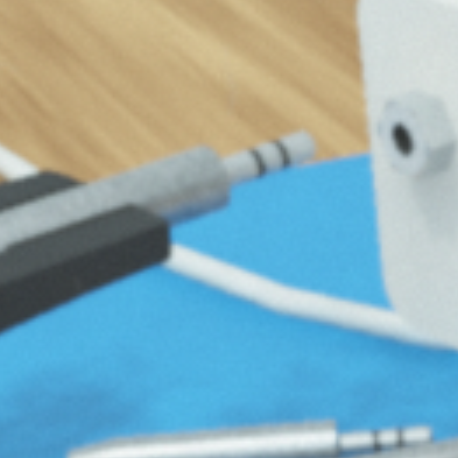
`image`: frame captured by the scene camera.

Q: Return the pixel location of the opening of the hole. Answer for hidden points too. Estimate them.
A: [403, 139]
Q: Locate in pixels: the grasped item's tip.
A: [309, 144]
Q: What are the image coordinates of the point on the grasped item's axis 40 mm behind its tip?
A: [19, 244]
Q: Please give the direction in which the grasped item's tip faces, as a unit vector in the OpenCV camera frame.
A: [0.76, -0.35, 0.55]
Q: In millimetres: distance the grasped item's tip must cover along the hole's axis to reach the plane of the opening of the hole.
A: 13.7 mm
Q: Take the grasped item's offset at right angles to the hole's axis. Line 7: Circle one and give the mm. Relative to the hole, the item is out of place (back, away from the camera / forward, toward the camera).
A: Forward, toward the camera, 1.5 mm
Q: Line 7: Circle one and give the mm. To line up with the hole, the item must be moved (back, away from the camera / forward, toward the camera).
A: Back, away from the camera, 1.5 mm
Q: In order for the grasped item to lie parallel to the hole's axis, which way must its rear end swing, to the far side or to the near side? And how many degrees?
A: 0 degrees
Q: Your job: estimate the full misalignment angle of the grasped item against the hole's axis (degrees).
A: 0 degrees
